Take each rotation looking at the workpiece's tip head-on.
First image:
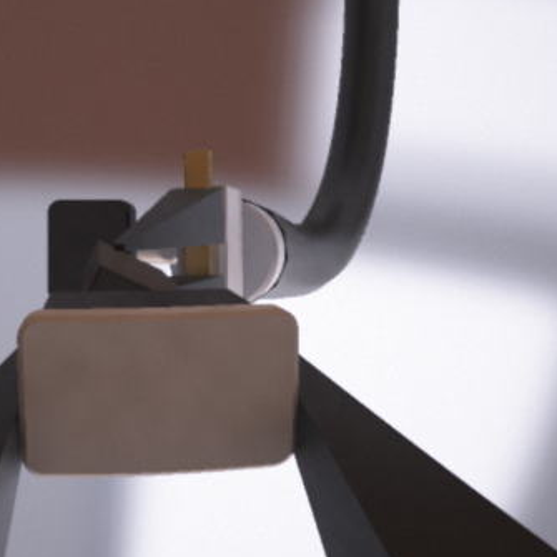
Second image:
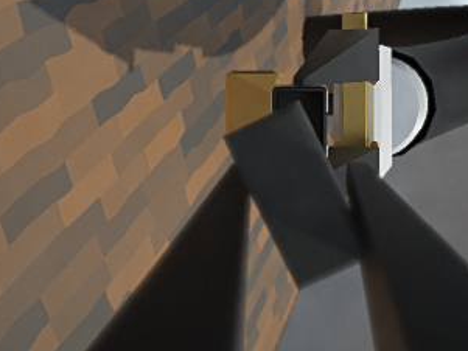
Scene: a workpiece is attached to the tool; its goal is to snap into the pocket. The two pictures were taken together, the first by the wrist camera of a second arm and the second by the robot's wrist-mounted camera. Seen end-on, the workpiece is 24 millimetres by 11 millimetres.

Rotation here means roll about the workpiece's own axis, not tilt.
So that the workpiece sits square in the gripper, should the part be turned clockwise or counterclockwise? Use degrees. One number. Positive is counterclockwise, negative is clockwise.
+26
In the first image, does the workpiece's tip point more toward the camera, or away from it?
Toward
